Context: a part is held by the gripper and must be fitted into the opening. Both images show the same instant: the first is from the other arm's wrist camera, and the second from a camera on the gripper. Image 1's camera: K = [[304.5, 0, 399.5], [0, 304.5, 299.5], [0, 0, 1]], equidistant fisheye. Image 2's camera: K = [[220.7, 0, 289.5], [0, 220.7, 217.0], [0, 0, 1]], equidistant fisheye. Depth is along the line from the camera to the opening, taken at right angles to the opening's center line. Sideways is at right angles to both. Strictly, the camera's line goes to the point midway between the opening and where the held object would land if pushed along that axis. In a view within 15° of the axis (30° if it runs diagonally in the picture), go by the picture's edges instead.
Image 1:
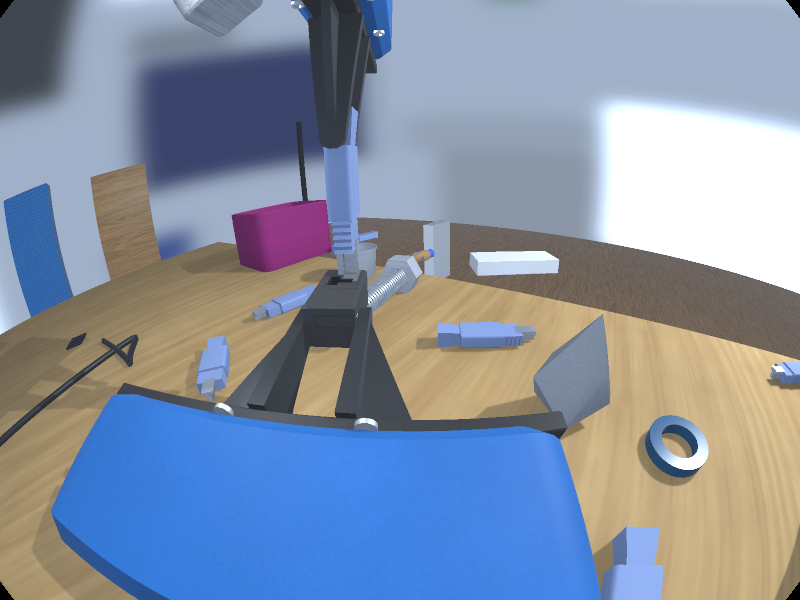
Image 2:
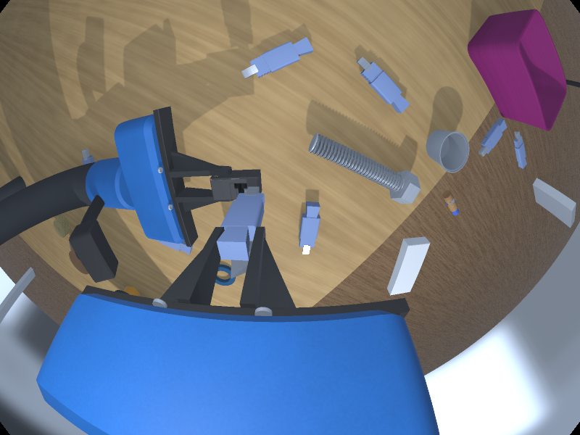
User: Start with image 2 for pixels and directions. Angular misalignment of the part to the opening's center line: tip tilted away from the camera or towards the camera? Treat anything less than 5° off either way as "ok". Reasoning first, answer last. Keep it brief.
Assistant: If it were straight, the part would be seen about 28° from end-on
It's seen about 27° from end-on
Its tail end leans 28 - 27 = 1° towards the camera, so its tip points away from the camera
=> ok
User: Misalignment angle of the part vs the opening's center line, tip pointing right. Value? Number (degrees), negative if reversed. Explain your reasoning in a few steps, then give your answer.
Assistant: Tip at (254, 191)
50 mm back along its center line: (239, 232)
If it were straight, that would be at (242, 233)
The difference has a component of 3.3 px left
At about 1.89 px/mm, that's 3.3 / 1.89 = 1.7 mm
Its tail end leans asin(1.7 / 50) = 2° that way, so its tip points right
=> 2
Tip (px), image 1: (349, 271)
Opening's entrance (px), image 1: (340, 280)
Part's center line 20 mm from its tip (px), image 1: (345, 224)
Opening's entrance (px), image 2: (241, 189)
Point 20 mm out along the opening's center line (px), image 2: (235, 202)
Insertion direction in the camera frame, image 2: [-0.01, -0.55, 0.84]
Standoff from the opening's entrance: 0.3 mm
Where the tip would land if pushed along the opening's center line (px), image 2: (254, 191)
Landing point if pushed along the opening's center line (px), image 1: (349, 272)
